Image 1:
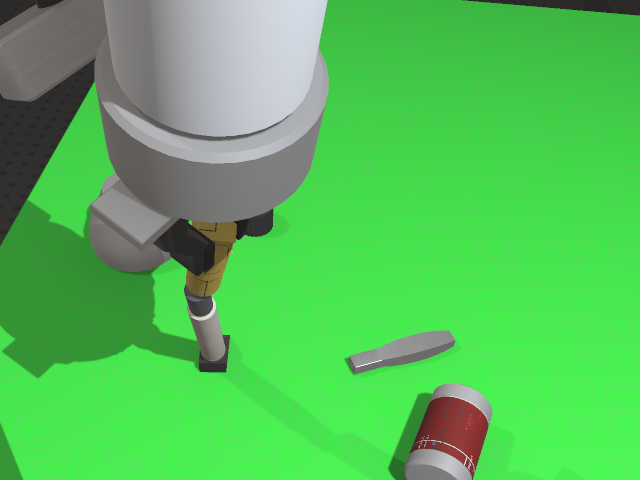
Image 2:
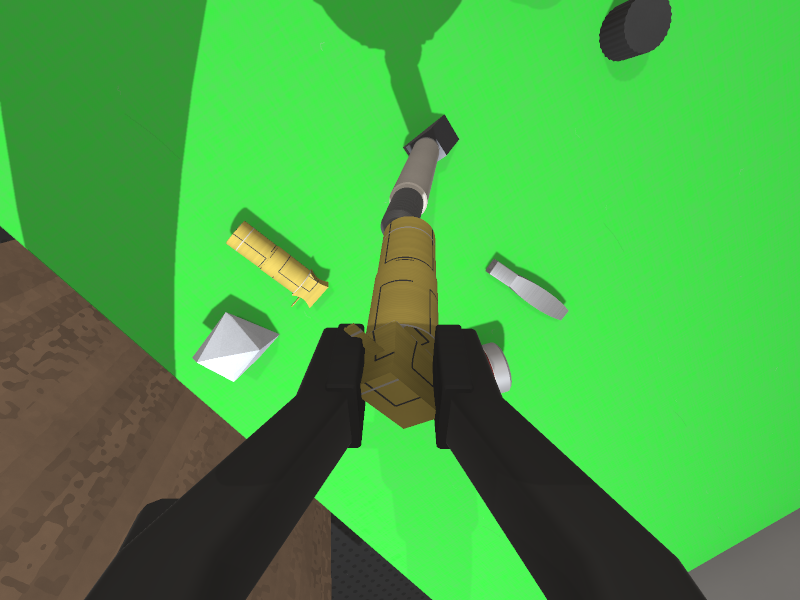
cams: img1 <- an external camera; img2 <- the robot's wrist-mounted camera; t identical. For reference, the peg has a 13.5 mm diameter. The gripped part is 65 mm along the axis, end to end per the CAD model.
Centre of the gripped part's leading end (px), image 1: (203, 280)
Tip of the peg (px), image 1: (196, 288)
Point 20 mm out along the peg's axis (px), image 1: (192, 273)
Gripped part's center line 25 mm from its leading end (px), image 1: (207, 262)
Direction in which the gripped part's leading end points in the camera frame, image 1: [-0.23, 0.39, 0.89]
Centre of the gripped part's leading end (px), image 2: (409, 238)
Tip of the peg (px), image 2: (398, 229)
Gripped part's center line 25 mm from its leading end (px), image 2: (405, 285)
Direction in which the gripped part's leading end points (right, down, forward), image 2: [0.06, -0.68, 0.73]
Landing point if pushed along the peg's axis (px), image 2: (410, 233)
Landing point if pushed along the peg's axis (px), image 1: (204, 283)

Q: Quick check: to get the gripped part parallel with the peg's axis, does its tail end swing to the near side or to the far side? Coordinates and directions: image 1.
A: Far side

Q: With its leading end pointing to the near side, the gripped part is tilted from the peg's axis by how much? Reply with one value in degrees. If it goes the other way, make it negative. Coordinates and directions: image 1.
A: -3.4

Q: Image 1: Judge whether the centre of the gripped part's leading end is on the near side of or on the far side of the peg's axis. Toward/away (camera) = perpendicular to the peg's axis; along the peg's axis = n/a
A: Far side

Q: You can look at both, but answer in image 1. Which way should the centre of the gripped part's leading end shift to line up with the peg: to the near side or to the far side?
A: Near side

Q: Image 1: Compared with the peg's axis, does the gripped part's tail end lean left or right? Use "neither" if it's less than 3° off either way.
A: Right
